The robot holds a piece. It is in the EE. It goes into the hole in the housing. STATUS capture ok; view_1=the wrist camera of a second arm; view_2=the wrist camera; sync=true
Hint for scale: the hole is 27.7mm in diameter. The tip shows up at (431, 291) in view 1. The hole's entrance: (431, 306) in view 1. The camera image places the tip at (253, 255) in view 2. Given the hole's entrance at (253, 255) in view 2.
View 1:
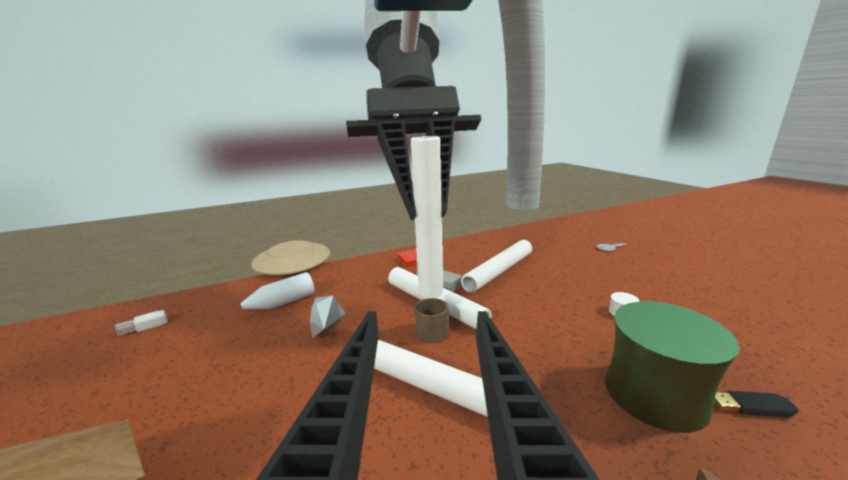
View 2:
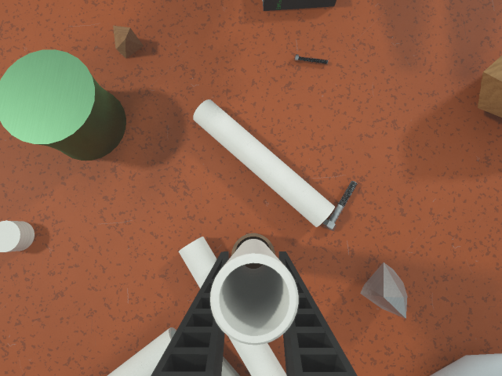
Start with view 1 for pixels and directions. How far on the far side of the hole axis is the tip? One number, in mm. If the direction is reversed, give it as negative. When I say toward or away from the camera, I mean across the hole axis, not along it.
-1.3

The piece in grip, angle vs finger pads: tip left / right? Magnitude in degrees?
Right, 0.1 degrees
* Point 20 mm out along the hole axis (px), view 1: (430, 288)
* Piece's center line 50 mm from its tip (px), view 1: (429, 240)
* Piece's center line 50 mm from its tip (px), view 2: (253, 263)
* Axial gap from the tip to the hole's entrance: 17.1 mm
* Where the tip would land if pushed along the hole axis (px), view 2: (253, 253)
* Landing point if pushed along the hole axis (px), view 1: (431, 307)
